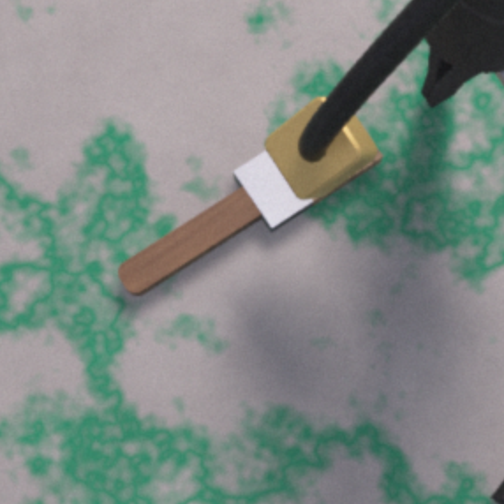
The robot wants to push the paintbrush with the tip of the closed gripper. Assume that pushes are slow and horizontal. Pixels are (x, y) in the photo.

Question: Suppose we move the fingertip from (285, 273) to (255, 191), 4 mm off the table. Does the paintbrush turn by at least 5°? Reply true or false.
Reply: false
